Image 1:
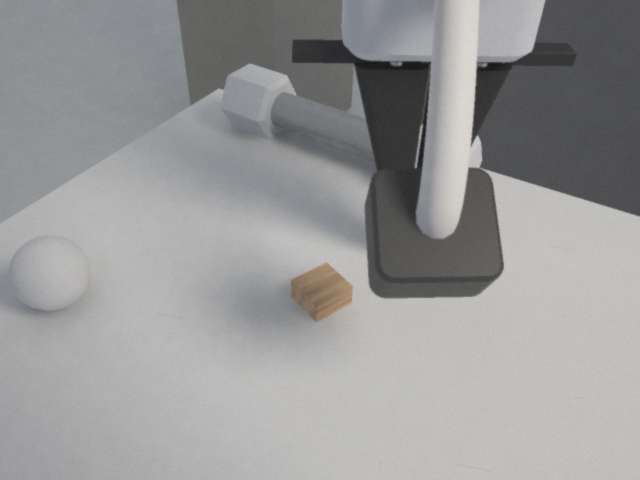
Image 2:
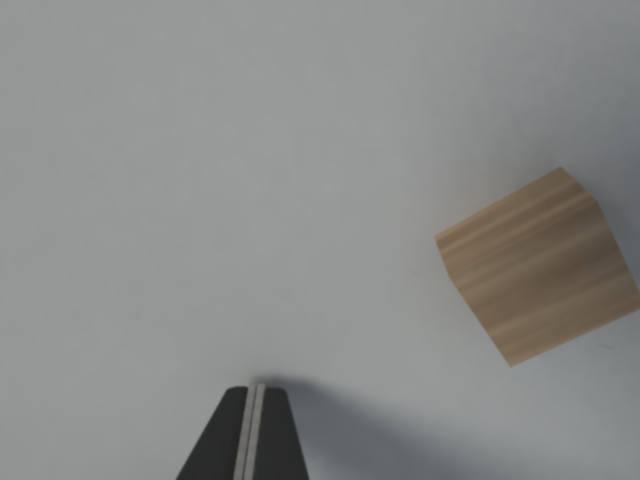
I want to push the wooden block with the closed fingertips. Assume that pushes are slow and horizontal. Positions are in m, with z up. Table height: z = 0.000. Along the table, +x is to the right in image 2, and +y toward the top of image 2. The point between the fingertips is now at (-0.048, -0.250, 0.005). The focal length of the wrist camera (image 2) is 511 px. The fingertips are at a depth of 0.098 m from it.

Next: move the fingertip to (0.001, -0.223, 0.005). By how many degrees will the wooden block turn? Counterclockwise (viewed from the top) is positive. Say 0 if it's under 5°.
52
